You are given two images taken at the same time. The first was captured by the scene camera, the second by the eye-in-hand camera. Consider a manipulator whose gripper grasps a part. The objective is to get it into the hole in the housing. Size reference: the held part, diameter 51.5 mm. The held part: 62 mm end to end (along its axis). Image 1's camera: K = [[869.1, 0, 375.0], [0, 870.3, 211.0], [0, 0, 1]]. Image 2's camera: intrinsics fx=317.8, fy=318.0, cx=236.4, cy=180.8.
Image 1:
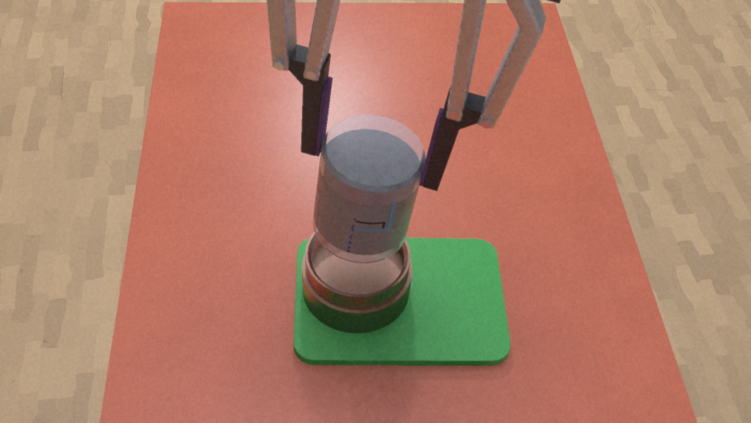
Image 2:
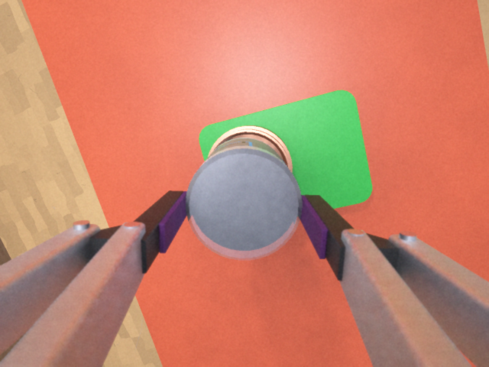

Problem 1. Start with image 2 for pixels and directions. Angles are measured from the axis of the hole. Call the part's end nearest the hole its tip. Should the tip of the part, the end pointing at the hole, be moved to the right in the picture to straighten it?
Yes
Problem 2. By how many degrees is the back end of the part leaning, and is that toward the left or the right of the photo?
5°, toward the right.
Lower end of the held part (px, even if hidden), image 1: (359, 226)
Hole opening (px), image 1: (358, 253)
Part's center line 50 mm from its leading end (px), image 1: (371, 165)
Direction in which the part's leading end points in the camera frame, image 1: [-0.13, 0.63, 0.77]
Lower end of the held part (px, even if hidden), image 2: (244, 178)
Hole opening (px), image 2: (247, 172)
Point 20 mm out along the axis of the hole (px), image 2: (244, 178)
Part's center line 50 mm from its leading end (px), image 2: (243, 200)
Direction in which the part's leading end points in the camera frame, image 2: [0.03, -0.22, 0.98]
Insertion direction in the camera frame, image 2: [0.11, -0.20, 0.97]
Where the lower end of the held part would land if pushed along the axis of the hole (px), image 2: (247, 172)
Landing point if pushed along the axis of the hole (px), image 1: (358, 253)
